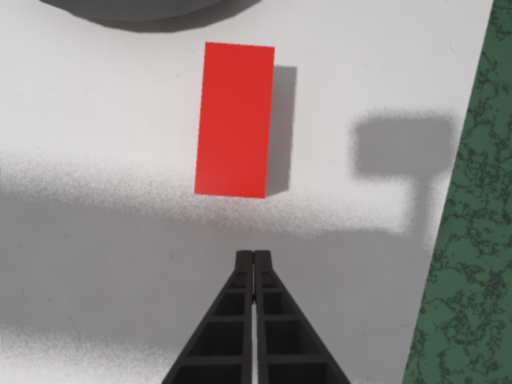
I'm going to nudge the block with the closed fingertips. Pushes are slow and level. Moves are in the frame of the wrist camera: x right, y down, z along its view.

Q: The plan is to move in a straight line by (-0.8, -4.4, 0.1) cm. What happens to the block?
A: It slides along with almost no turn.

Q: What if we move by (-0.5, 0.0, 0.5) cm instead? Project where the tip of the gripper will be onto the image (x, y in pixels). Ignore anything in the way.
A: (245, 256)
